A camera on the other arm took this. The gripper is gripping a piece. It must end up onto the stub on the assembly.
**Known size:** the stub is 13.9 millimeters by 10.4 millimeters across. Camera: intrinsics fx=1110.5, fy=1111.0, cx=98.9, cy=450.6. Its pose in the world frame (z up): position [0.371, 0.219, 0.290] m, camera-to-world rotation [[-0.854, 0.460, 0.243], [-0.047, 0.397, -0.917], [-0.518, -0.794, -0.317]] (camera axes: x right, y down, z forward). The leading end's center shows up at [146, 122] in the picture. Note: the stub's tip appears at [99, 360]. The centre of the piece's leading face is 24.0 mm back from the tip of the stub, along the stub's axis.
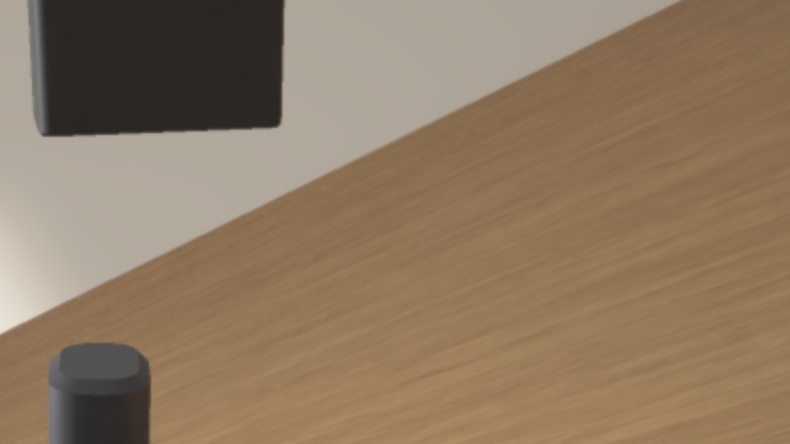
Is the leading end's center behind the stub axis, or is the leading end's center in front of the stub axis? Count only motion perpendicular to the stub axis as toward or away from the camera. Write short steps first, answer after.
Leading end at [146, 122], stub at [99, 360]
Gap along the axis ≈ 24.0 mm
Pushed straight on, it lands at [142, 377]
Its miss has a component of 16.6 px toward the viewer
Scale that way ≈ 3.28 px/mm
Offset = 16.6 / 3.28 = 5.1 mm
Final answer: In front
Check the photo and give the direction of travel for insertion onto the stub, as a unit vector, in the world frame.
[0.52, 0.00, -0.85]
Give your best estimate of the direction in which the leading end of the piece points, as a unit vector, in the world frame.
[0.49, 0.05, -0.87]
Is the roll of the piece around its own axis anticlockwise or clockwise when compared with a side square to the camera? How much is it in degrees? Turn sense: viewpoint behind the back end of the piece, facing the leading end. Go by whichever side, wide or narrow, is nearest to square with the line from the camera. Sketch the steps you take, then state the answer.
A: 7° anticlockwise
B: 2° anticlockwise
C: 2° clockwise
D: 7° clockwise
Across its leading end, its midline runs from [36, 127] to [255, 118]
Square to the camera, that would run from [36, 126] to [257, 119]
So it's rolled about 7° anticlockwise
Final answer: A
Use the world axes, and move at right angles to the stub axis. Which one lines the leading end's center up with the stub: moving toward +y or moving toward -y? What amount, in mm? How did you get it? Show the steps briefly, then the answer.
Move to the right ≈ -4.3 mm, along [-0.85, -0.03, -0.52]
Move away from the viewer ≈ 5.1 mm, along [0.02, -1.00, 0.01]
y: -4.3 × -0.03 + 5.1 × -1.0 = -5.0 mm
Final answer: -y, 5.0 mm
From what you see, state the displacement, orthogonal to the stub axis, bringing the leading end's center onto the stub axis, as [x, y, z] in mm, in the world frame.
[3.8, -4.9, 2.3]
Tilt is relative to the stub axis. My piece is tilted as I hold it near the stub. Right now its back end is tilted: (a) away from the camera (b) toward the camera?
a
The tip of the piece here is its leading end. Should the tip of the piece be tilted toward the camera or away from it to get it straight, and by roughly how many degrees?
Away from the camera, 3°
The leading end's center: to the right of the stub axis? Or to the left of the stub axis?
Right
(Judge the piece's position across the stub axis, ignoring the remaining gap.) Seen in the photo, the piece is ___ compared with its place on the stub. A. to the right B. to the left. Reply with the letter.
A
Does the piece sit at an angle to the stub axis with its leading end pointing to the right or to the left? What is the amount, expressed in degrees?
Right, 2°
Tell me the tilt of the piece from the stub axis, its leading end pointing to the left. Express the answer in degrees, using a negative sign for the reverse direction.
-2
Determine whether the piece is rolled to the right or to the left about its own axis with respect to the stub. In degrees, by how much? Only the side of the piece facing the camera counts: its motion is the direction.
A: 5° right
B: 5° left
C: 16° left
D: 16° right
A
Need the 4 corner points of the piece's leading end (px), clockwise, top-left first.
[33, 118], [231, 110], [285, 128], [39, 138]
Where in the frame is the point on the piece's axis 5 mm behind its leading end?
[145, 63]
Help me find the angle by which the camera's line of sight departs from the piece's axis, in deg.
86°
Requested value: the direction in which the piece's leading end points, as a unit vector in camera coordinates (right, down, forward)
[0.03, 0.94, 0.35]
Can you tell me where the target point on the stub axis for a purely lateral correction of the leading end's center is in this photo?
[99, 115]
